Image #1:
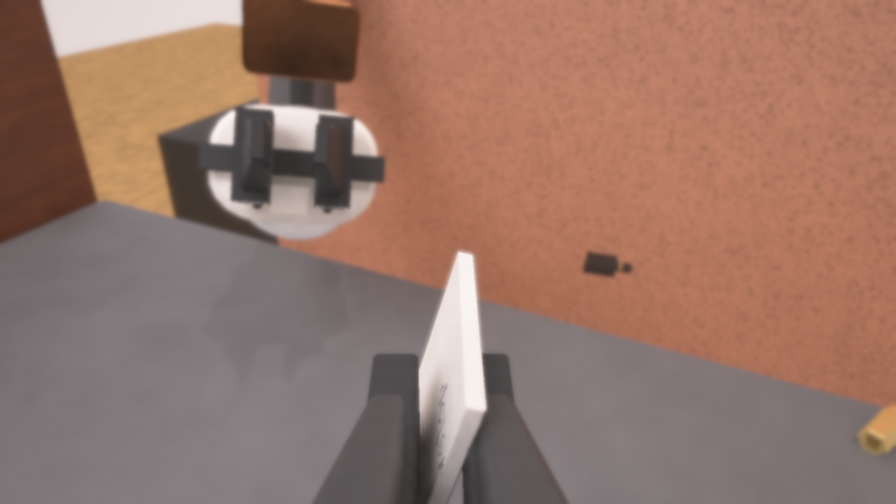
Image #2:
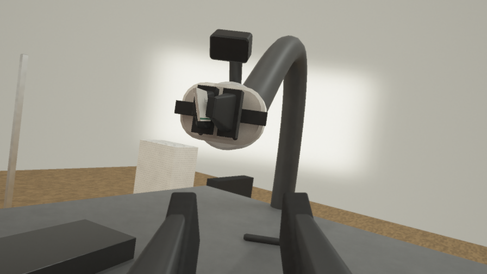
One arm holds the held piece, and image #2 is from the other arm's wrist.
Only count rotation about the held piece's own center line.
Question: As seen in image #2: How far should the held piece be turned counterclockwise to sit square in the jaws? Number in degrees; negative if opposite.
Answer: -15
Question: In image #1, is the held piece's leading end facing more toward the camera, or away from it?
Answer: away
